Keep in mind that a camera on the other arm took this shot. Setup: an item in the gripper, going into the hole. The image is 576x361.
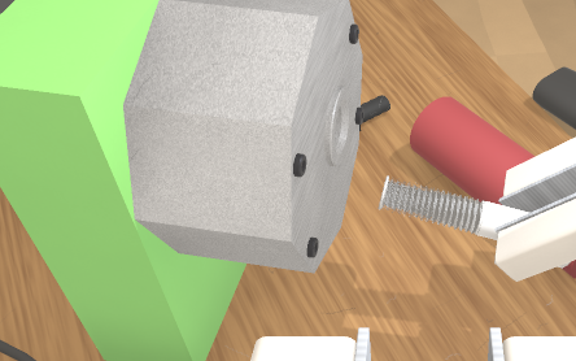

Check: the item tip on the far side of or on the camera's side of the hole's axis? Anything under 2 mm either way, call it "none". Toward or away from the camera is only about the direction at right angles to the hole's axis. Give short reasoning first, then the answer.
Tip at (382, 192), hole at (342, 127)
Gap along the axis ≈ 11.7 mm
Pushed straight in, it lands at (347, 187)
Its miss has a component of 12.9 px away from the camera
Scale that way ≈ 0.7 px/mm
Offset = 12.9 / 0.7 = 18.4 mm
So: far side
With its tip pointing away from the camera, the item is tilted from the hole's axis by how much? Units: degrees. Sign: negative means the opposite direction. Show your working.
If it were straight, the item would be seen about 81° from end-on
It's seen about 90° from end-on
Its rear end leans 90 - 81 = 9° away from the camera, so its tip points towards the camera
So: -9
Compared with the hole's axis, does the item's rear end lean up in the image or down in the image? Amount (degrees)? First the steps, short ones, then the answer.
Tip at (382, 192)
30 mm back along its center line: (470, 215)
If it were straight, that would be at (473, 204)
The difference has a component of 11.6 px down in the image
At about 3.06 px/mm, that's 11.6 / 3.06 = 3.8 mm
Its rear end leans asin(3.8 / 30) = 7° that way, so its tip points up in the image
So: down, 7 degrees
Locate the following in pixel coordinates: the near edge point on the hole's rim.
(337, 125)
